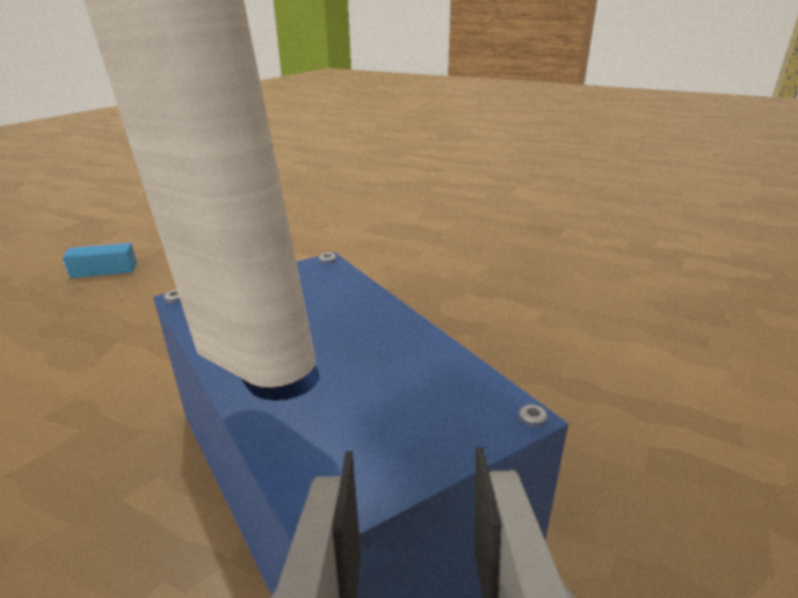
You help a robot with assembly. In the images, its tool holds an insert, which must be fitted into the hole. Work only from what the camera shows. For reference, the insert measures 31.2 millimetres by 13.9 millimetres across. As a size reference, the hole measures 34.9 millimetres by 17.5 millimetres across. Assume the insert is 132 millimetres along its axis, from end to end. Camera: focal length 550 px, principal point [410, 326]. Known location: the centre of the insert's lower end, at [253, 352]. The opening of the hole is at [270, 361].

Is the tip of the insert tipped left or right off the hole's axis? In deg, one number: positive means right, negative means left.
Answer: 4
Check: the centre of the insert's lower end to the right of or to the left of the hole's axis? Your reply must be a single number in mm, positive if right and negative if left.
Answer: -3.2
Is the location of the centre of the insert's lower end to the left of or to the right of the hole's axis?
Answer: left
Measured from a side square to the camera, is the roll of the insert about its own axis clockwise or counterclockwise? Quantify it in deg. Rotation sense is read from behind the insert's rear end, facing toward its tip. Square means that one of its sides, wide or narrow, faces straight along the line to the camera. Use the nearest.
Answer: 29° counterclockwise
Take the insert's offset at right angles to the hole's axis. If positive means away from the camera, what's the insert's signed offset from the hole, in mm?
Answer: -21.3 mm
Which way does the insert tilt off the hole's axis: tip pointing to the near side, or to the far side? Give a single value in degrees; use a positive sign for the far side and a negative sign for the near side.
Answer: -3
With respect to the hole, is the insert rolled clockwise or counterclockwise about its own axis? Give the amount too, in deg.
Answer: 16° counterclockwise
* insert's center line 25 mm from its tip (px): [223, 237]
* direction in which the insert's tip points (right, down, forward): [0.08, 0.87, 0.49]
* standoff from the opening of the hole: 16.8 mm
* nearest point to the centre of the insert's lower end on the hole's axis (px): [260, 303]
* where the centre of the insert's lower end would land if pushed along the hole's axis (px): [264, 415]
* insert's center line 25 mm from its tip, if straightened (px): [234, 238]
